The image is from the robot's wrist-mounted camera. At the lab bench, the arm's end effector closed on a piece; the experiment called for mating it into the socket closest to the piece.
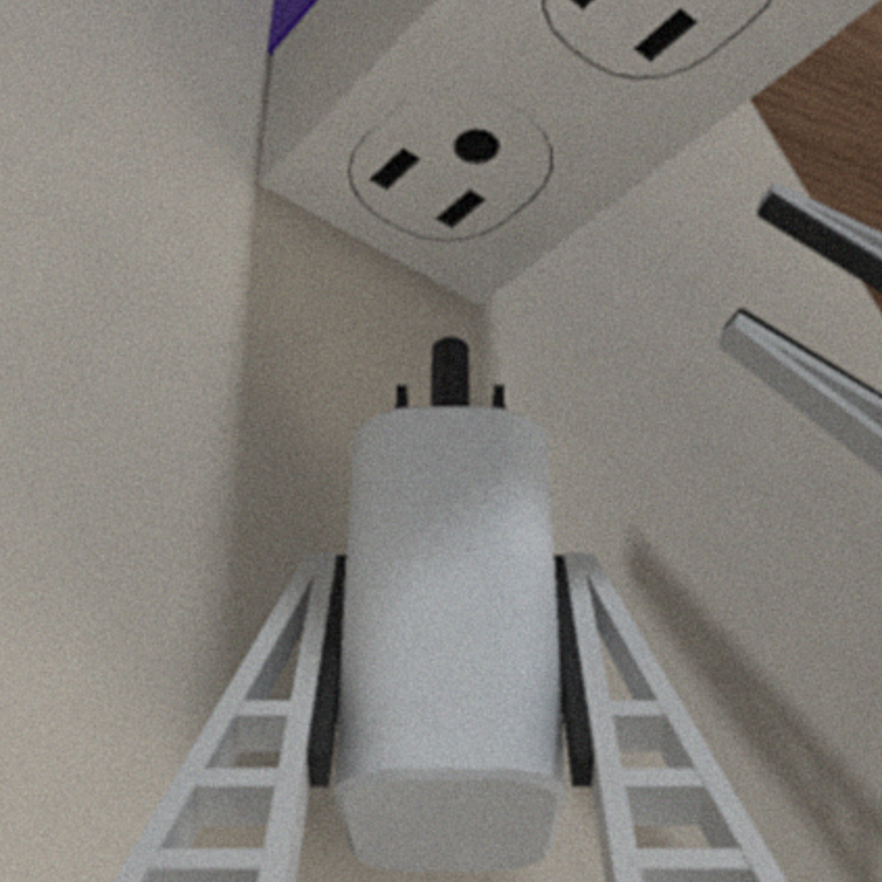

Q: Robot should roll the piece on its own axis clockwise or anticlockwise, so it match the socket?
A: clockwise

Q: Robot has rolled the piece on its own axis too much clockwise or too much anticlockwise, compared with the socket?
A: anticlockwise

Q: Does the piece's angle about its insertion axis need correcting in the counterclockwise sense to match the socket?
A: No.
